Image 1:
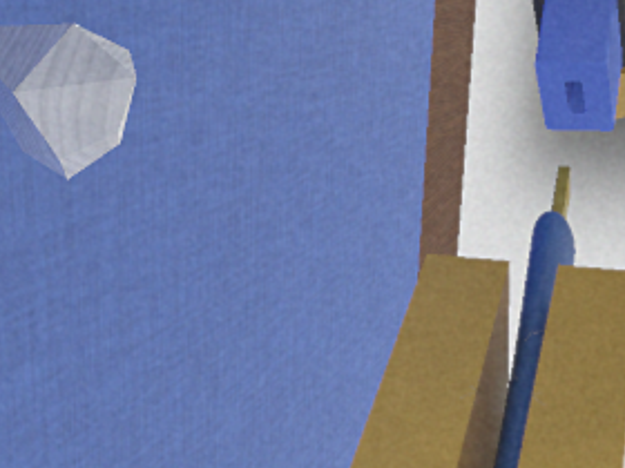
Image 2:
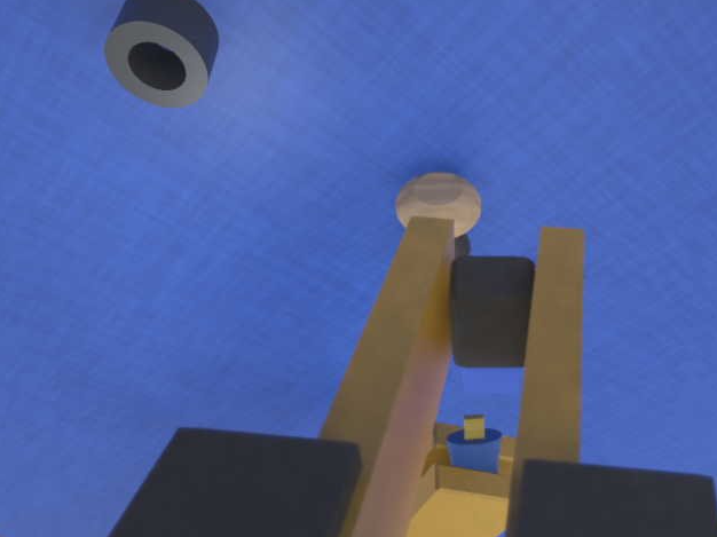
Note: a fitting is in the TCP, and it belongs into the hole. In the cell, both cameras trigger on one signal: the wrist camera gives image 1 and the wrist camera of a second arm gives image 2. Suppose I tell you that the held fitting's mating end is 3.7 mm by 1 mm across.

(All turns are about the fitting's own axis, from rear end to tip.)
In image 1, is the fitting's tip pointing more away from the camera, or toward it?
Away
